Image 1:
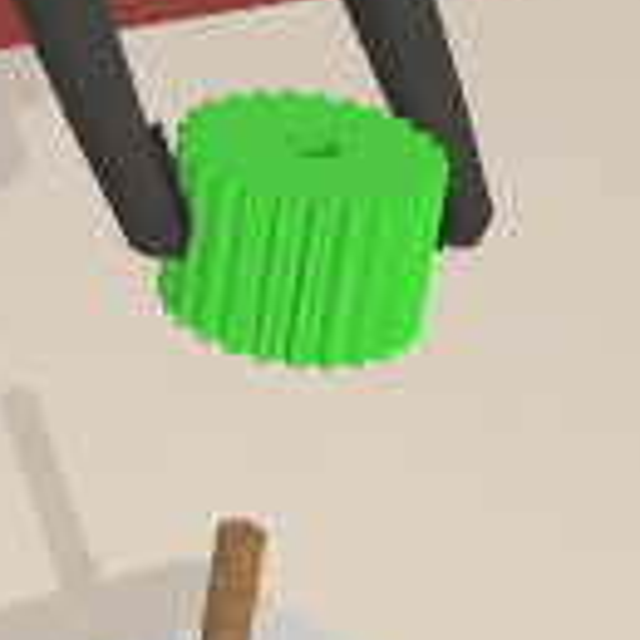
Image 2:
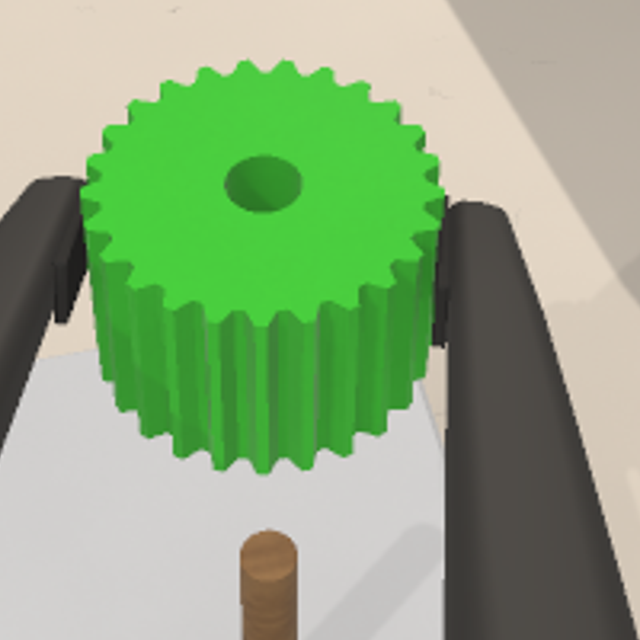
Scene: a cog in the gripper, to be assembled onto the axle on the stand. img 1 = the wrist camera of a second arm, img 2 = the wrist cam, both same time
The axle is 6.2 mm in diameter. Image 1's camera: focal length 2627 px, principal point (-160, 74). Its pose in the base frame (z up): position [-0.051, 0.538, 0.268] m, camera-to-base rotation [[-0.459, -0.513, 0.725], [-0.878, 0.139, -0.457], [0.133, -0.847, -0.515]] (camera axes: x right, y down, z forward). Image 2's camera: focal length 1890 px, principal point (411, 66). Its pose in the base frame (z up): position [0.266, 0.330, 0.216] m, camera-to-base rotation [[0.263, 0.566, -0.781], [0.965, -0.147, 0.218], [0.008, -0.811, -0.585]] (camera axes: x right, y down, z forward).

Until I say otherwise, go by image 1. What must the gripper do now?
Move the cog 1.3 mm left and 2.2 mm to the far side. Then guide it straight on.
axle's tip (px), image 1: (241, 532)
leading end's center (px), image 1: (287, 303)
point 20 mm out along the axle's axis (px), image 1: (262, 395)
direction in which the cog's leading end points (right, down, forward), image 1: [-0.07, 0.91, 0.41]
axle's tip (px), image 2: (268, 555)
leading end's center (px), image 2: (265, 334)
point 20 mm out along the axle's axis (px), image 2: (267, 445)
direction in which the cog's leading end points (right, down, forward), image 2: [-0.05, 0.72, 0.69]
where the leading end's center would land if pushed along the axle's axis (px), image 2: (267, 534)
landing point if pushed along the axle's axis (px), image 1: (250, 544)
